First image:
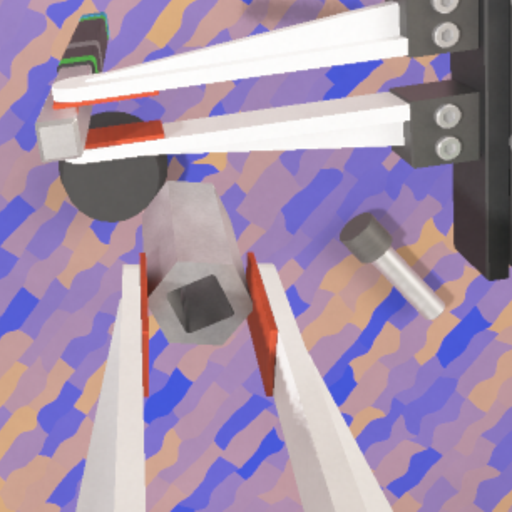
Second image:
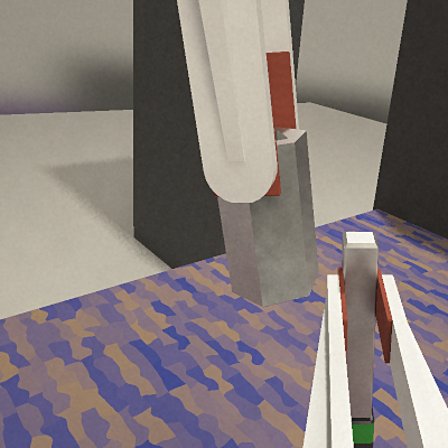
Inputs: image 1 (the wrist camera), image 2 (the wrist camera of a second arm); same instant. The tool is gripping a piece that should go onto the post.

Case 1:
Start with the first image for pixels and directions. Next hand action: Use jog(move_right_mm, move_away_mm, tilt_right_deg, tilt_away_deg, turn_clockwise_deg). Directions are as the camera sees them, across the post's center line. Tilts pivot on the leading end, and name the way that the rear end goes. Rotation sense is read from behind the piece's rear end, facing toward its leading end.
jog(-29.0, -16.6, 0, -4, 18)
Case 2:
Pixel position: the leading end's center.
x=186, y=216
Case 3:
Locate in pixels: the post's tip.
x=58, y=141
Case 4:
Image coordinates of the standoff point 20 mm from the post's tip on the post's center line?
x=48, y=173
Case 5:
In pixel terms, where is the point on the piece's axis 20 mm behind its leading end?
x=193, y=263
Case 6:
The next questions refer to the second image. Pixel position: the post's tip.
x=360, y=237
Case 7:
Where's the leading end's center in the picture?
x=276, y=283
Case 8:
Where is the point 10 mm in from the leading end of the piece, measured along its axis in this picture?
x=271, y=243
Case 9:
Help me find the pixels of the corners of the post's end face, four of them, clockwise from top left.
x=345, y=231, x=372, y=231, x=376, y=243, x=346, y=243
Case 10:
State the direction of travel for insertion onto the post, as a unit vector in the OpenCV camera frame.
[0.00, 0.95, 0.32]
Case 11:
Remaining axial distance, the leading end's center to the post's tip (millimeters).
0.8 mm
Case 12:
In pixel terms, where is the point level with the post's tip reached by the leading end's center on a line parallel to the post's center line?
x=276, y=286
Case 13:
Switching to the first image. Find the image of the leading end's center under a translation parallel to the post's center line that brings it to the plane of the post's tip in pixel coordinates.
x=185, y=215
